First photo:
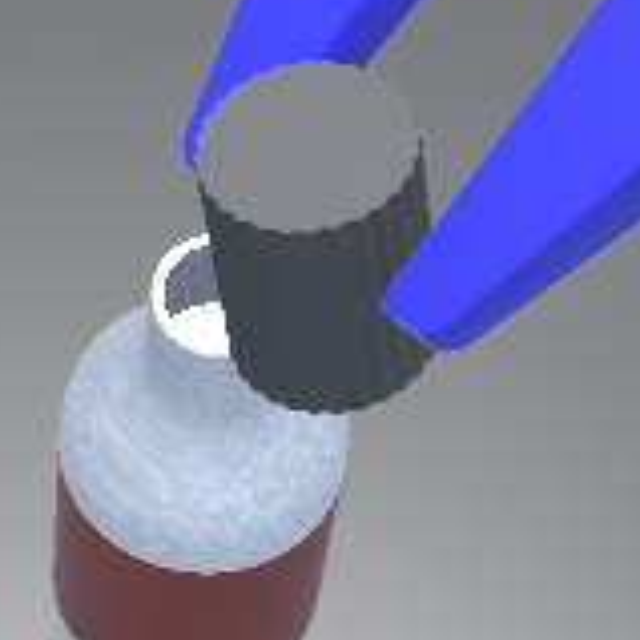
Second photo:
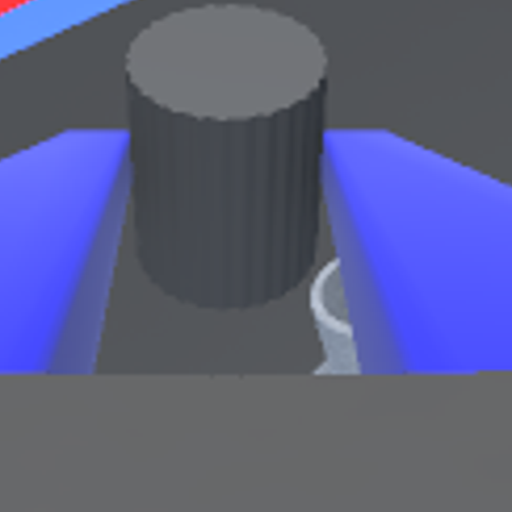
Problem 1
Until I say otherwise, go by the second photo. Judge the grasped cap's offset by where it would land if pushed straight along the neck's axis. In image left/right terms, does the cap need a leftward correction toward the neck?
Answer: No
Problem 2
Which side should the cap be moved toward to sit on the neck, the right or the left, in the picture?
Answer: right
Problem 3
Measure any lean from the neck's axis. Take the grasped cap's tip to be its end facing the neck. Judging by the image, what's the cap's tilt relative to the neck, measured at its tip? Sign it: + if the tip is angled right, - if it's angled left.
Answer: -14°
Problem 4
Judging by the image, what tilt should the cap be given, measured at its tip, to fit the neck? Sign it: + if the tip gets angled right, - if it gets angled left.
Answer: 14°
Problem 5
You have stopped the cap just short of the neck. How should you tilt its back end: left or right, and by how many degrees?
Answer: Left, 14°
